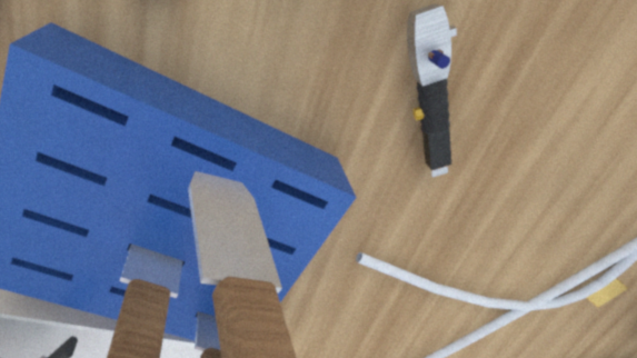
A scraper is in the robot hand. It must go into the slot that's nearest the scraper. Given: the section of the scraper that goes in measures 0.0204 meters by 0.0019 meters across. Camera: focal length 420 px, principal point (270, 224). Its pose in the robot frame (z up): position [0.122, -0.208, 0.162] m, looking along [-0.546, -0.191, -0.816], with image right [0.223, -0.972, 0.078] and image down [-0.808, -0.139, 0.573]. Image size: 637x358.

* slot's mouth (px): (204, 154)
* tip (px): (218, 178)
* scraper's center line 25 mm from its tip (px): (230, 232)
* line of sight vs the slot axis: 26 degrees
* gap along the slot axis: 1.19 cm
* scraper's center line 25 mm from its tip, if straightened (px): (216, 223)
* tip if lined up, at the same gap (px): (202, 171)
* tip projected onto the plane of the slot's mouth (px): (219, 161)
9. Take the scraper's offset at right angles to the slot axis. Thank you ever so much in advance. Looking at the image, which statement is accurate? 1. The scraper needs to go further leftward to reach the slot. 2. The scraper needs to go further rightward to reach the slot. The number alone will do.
1
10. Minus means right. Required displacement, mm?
5.1 mm
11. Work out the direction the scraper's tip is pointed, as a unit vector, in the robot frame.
[0.09, 0.17, -0.98]
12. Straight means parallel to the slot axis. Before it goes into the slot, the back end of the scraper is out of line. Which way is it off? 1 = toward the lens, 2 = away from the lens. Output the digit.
2
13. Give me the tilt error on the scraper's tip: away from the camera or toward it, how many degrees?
Toward the camera, 6°
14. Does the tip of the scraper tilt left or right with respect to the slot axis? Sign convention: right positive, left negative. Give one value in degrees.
-9
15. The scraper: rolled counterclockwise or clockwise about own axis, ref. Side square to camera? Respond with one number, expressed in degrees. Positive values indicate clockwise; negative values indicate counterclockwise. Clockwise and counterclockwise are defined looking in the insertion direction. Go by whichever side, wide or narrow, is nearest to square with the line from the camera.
31
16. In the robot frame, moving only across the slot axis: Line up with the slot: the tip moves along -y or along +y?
+y
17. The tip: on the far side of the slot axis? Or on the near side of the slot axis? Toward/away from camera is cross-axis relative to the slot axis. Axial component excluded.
far side
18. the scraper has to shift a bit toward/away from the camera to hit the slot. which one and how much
toward, 1.9 mm
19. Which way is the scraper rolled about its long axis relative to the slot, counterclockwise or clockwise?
counterclockwise
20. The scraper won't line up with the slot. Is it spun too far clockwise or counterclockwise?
It's spun 4° too far counterclockwise.
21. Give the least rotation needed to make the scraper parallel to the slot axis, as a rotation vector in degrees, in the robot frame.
[-10, 5, 0]
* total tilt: 11 degrees
